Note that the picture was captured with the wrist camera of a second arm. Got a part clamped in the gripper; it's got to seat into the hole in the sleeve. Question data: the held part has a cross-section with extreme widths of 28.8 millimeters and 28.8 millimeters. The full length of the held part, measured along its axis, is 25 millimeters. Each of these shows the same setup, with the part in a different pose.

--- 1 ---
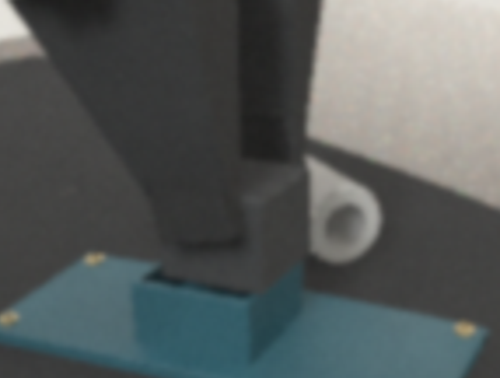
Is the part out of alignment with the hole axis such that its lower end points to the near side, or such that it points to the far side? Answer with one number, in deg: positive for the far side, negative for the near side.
0
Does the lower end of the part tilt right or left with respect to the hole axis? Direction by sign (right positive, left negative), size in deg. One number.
0
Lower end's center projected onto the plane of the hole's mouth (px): (237, 266)

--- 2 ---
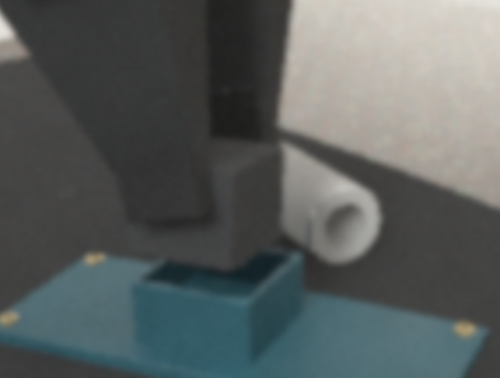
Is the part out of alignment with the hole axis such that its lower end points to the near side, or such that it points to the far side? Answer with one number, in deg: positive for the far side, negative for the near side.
-3
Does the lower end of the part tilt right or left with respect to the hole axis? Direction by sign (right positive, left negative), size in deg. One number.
-2
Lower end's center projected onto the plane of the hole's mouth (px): (207, 276)

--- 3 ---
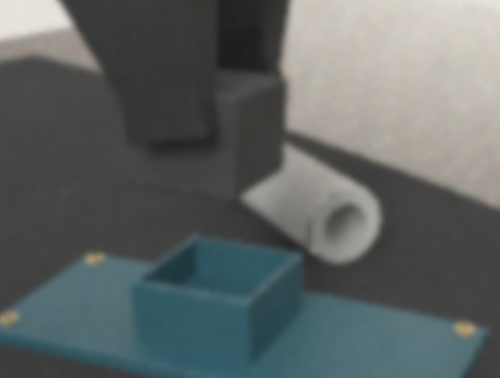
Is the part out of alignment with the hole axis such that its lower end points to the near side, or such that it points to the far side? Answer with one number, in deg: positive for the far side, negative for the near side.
-1
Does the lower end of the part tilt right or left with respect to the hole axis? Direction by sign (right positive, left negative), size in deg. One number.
-3
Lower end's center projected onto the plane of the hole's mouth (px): (210, 270)

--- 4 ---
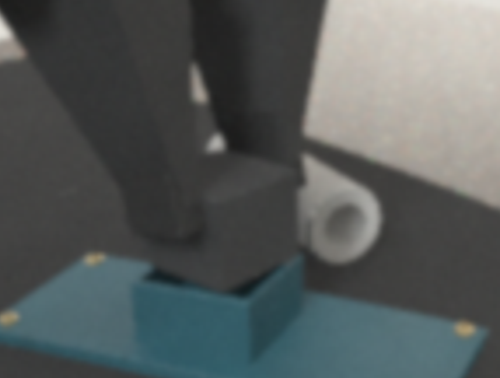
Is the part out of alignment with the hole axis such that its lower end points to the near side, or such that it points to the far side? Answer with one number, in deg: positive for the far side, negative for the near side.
2
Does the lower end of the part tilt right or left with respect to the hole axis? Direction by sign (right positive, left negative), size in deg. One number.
1
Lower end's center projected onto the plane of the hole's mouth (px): (221, 263)

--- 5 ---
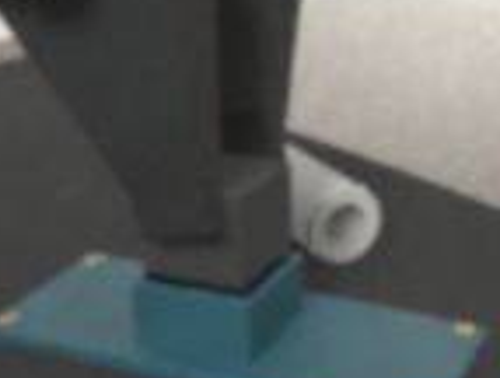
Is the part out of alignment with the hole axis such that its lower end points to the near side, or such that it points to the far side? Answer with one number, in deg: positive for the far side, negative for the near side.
0
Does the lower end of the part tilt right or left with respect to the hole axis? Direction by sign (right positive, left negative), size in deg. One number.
0
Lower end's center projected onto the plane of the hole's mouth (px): (218, 266)

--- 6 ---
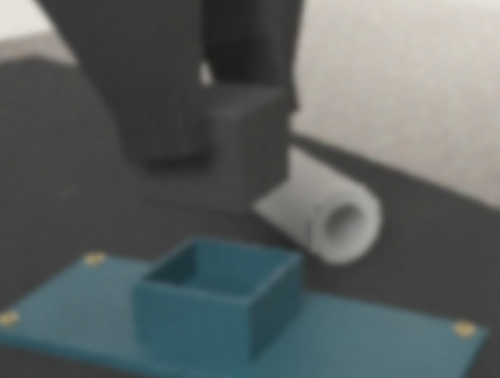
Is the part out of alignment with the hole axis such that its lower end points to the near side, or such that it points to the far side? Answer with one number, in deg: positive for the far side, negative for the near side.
0
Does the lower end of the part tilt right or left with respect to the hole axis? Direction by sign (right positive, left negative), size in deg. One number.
0
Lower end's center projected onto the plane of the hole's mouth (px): (217, 266)

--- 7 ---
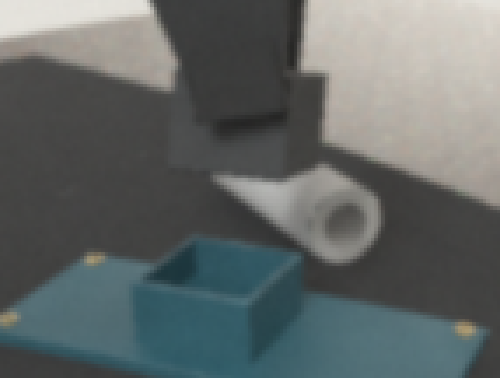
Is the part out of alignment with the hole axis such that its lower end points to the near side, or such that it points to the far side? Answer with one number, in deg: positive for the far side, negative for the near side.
-9
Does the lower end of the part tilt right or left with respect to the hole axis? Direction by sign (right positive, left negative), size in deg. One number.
-5
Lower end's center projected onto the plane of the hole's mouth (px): (247, 272)

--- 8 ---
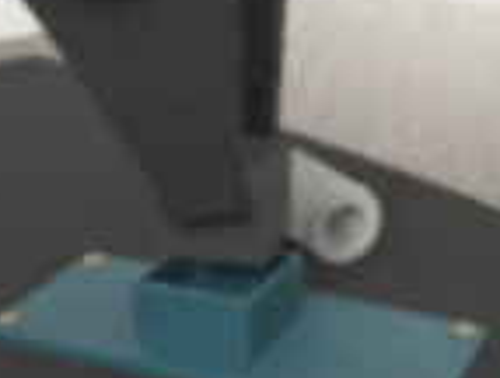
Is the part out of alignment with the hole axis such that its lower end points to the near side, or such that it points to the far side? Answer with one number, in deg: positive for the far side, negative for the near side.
0
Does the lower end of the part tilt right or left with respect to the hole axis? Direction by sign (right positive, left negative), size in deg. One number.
0
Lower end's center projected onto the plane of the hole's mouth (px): (226, 261)
